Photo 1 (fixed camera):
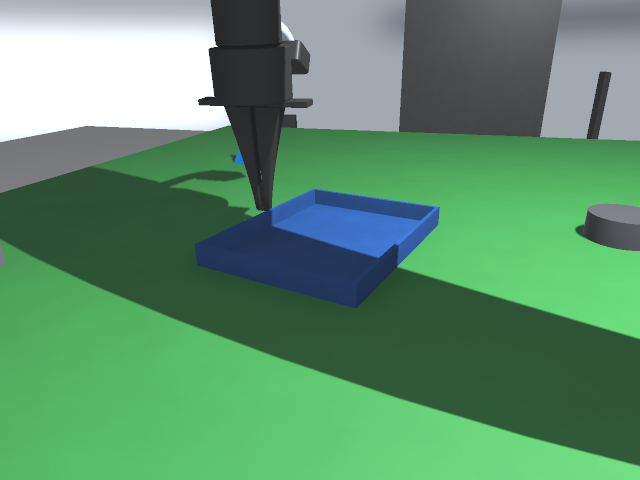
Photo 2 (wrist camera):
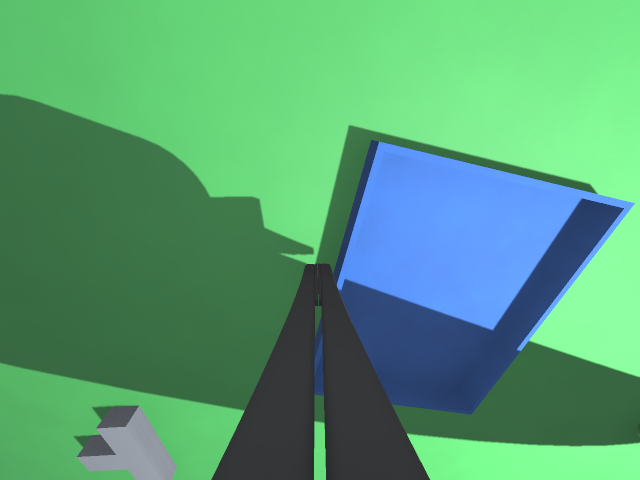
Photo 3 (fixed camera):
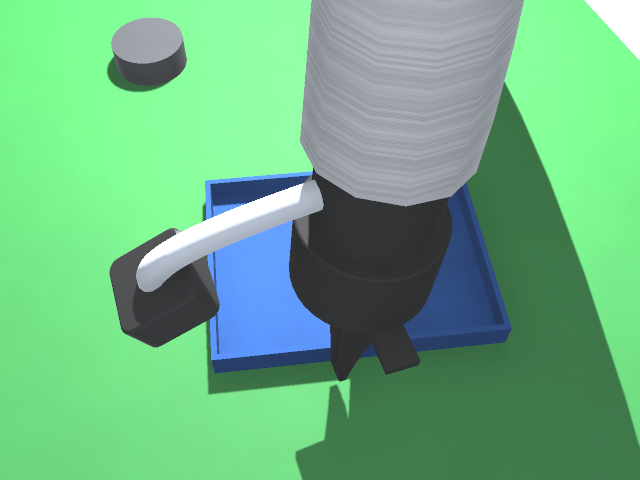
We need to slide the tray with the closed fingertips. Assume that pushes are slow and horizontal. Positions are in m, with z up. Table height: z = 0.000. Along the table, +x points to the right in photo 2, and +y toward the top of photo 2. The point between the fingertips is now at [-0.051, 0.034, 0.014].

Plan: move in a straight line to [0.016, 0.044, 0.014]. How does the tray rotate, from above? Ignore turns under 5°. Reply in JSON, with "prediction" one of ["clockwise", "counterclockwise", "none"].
{"prediction": "clockwise"}

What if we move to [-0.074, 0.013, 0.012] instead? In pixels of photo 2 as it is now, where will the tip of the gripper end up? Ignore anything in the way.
[284, 290]
